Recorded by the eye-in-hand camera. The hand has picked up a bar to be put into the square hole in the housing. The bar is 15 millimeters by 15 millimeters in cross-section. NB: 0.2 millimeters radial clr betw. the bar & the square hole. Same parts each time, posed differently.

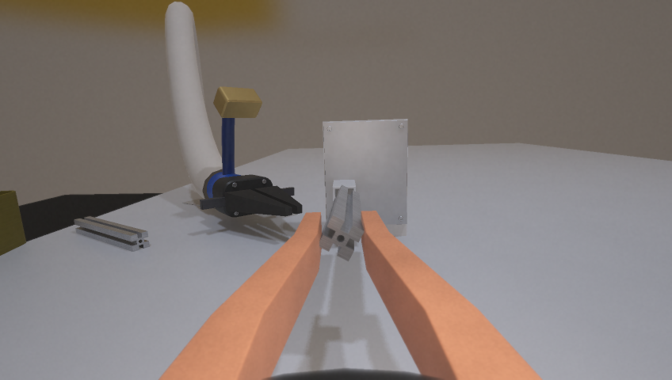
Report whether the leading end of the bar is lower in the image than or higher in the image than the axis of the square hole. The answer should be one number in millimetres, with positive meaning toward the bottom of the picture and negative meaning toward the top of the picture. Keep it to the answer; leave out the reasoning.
-4.0
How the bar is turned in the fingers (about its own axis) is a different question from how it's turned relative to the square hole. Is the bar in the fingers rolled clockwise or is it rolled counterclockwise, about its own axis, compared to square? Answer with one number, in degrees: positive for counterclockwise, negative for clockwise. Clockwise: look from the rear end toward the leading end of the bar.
-28
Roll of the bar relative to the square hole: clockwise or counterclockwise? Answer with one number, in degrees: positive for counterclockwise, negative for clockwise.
-28
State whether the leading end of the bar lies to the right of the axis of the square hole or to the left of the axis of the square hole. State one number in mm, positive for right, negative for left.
+1.1
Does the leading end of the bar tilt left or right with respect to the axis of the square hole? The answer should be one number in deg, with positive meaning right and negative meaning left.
+2
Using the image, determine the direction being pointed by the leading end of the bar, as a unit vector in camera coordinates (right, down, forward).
[0.06, -0.12, 0.99]

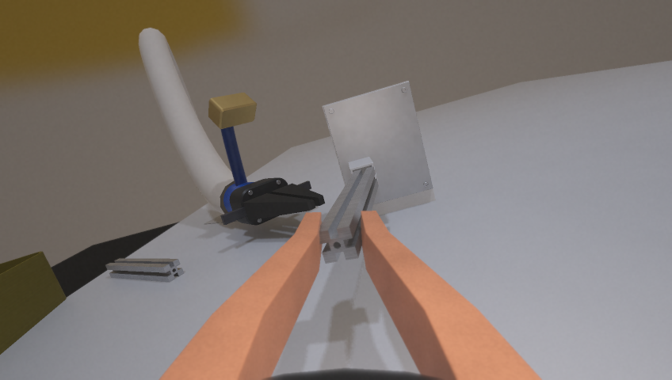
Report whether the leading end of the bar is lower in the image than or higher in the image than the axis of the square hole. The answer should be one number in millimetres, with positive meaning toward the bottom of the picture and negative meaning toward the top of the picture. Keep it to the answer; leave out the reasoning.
-1.4
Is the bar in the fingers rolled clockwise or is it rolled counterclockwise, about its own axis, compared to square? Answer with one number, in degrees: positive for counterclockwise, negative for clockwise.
+14
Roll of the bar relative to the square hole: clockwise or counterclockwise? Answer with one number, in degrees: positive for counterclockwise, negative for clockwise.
0
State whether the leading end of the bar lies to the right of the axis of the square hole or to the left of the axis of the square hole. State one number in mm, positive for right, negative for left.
+0.6
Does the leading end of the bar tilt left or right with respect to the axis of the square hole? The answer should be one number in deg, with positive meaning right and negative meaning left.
+11
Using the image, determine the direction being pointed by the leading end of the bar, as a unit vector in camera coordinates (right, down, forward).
[0.20, -0.28, 0.94]

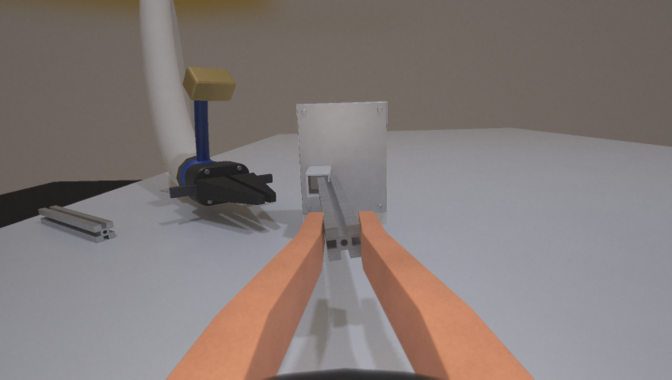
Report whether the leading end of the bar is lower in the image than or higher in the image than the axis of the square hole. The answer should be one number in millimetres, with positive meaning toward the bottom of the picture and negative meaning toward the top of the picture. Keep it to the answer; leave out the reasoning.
-0.3
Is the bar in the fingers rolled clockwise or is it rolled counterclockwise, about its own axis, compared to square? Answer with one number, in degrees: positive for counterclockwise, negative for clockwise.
+5
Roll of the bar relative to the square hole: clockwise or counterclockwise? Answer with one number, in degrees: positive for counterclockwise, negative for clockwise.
+5
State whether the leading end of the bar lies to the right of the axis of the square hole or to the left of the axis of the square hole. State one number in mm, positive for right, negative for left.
+7.6
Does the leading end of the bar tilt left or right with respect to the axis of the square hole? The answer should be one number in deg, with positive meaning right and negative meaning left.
-5
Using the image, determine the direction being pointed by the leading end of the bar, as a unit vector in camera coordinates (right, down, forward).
[-0.08, -0.21, 0.97]

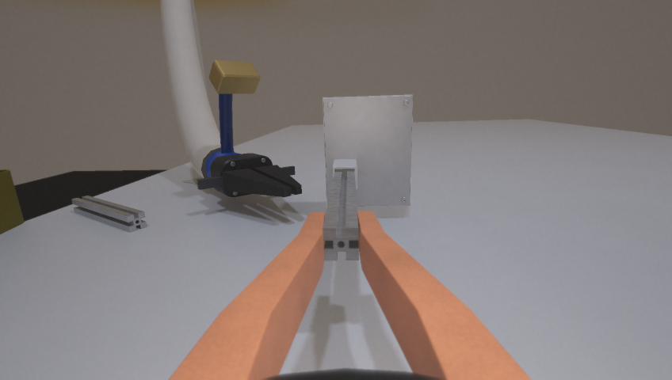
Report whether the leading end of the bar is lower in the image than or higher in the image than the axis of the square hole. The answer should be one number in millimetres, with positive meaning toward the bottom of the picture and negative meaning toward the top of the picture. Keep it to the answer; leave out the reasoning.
0.0
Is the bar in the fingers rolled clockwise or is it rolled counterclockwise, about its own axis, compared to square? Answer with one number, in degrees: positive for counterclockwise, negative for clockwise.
0
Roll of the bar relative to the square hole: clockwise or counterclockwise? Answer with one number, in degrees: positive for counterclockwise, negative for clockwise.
0
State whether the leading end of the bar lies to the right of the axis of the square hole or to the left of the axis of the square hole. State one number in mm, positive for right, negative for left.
0.0
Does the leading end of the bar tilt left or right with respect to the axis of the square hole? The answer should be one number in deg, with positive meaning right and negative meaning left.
0
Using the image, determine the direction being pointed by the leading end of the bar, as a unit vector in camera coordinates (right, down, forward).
[0.04, -0.25, 0.97]
